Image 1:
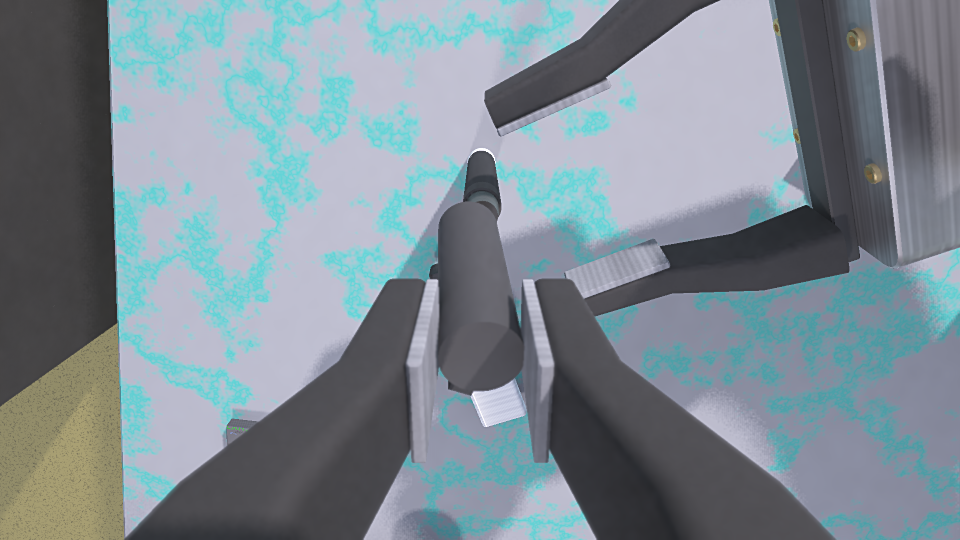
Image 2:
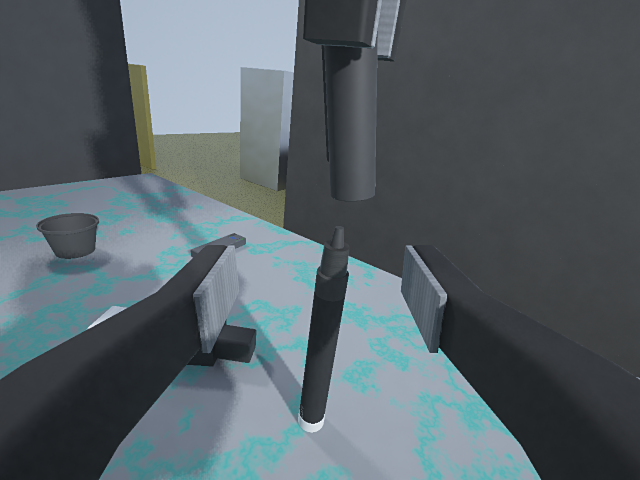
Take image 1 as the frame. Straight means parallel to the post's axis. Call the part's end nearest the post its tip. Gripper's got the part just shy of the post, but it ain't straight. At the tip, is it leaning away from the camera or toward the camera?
Toward
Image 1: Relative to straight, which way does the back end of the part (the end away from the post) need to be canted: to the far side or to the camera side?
Camera side
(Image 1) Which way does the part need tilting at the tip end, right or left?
Right
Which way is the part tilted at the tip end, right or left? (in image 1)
Left
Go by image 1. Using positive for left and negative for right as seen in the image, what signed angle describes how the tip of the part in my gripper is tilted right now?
4°
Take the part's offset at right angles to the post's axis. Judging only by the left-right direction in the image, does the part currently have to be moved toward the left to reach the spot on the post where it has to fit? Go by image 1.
No
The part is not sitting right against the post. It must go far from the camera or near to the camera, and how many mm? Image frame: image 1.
Far from the camera, by 1.6 mm.
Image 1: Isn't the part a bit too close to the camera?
Yes
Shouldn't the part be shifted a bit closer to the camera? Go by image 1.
No
